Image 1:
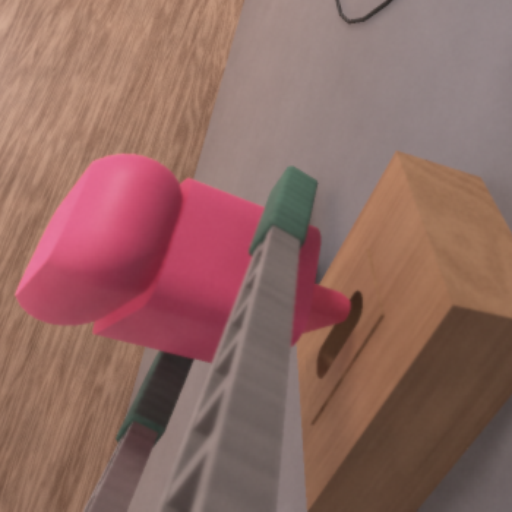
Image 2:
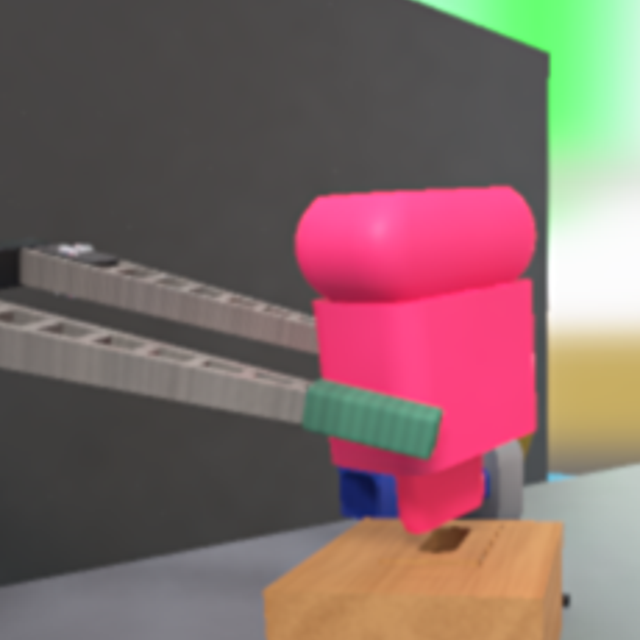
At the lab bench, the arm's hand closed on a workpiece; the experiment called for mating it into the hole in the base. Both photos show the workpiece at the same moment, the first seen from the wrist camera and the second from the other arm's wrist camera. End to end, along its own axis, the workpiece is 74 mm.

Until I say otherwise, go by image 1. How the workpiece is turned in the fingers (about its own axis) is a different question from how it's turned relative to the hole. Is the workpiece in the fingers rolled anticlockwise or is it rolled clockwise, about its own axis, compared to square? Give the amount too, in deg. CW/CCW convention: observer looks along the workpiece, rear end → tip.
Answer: 31 degrees clockwise

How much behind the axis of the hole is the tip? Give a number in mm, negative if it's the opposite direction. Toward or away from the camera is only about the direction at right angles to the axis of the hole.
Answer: -3

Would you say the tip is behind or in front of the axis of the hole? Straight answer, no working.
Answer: in front

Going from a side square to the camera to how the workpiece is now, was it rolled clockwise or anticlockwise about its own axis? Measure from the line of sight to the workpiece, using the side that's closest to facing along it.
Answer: anticlockwise

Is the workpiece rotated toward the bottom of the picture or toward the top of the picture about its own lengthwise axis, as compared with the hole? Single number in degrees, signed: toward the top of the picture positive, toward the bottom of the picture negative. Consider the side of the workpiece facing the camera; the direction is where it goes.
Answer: -28

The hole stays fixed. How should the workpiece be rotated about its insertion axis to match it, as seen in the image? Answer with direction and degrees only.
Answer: counterclockwise 28 degrees

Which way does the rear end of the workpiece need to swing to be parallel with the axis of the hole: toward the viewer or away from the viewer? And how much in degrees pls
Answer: 8 degrees away

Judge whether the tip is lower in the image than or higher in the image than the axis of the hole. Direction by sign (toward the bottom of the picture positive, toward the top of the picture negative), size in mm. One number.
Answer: -4
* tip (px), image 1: [324, 316]
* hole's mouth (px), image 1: [338, 335]
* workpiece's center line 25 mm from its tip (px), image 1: [245, 291]
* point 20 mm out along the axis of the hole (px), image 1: [273, 323]
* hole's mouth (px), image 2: [446, 538]
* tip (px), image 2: [444, 516]
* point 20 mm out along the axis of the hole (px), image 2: [444, 460]
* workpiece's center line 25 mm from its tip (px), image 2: [436, 417]
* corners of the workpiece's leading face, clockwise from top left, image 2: [401, 530], [465, 500], [484, 503], [421, 535]
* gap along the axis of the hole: 7 mm
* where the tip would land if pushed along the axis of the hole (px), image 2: [445, 543]
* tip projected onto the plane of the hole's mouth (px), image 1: [346, 320]
